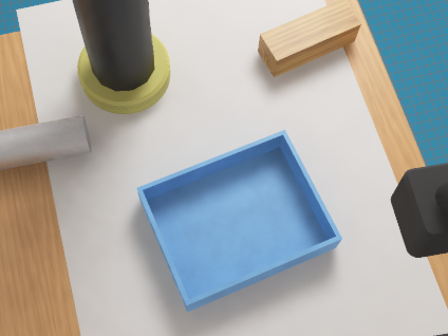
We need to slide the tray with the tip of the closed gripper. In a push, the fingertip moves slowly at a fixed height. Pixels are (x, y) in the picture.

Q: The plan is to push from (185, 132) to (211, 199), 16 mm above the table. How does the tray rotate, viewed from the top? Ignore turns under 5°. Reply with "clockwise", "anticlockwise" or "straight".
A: anticlockwise
